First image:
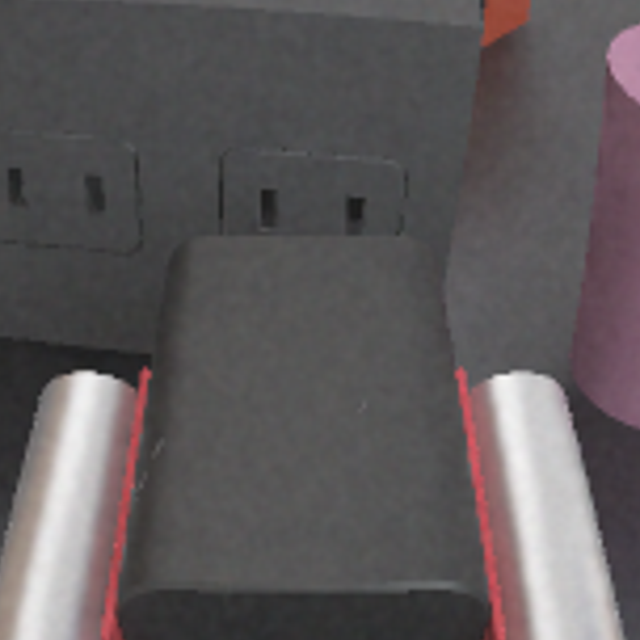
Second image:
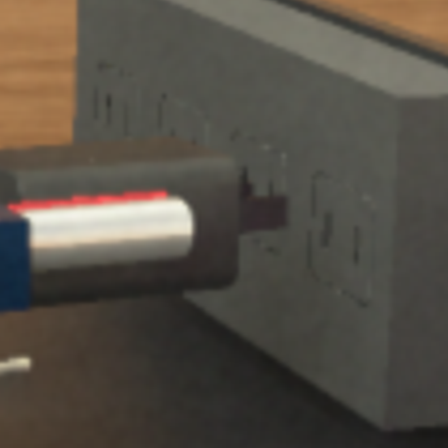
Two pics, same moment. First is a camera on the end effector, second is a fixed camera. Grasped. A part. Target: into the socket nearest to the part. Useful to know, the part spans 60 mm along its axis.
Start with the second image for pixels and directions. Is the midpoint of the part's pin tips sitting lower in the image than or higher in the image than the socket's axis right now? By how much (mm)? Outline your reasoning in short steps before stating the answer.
Tip at (270, 204), socket at (341, 237)
Gap along the axis ≈ 15.7 mm
Pushed straight in, it lands at (342, 200)
Its miss has a component of 37.6 px up in the image
Scale that way ≈ 5.18 px/mm
Offset = 37.6 / 5.18 = 7.3 mm
Answer: higher, 7.3 mm
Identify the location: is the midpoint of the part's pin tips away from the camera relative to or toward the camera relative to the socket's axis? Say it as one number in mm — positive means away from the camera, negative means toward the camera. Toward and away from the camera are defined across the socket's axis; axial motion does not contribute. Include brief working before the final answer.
The second image: tip at (270, 204), socket at (341, 237)
The first image: tip at (303, 239), socket at (310, 214)
Let g be the gap along the axis, d the offset away from the second image's camera, and s the offset downward in the second image
s ≈ -7.3 mm
In the second image it looks 13.1 mm out along the axis: 0.89 g + 0.45 d = 13.1
In the first image it looks -0.5 mm across the axis (right is positive): -0.94 d + 0.33 s = -0.5
Solving: g = 15.7 mm, d = -2.0 mm
Answer: -2.0
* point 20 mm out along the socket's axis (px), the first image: (298, 305)
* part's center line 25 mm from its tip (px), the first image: (303, 378)
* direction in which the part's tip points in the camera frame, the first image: [0.00, -0.58, 0.82]
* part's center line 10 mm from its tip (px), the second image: (224, 208)
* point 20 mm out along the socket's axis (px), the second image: (248, 244)
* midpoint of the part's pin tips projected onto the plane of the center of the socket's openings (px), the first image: (312, 172)
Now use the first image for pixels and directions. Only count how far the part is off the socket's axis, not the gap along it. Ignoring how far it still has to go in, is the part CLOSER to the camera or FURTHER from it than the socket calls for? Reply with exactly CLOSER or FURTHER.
CLOSER
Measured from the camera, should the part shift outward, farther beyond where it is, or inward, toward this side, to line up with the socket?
Outward
